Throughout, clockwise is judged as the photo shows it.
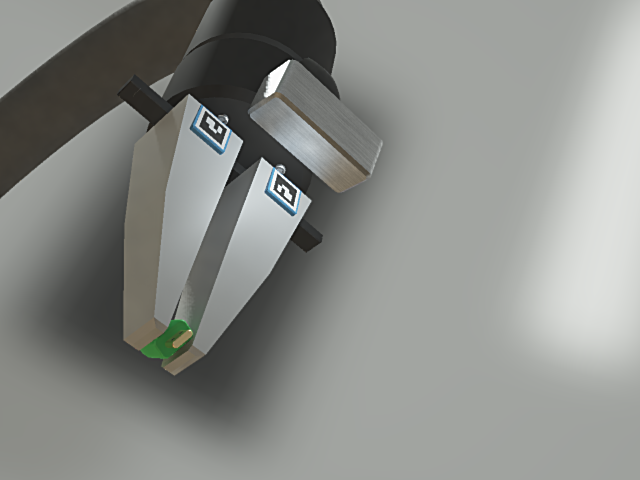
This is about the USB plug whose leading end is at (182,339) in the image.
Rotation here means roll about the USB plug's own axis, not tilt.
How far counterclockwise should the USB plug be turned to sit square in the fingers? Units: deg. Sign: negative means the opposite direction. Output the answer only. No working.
+19
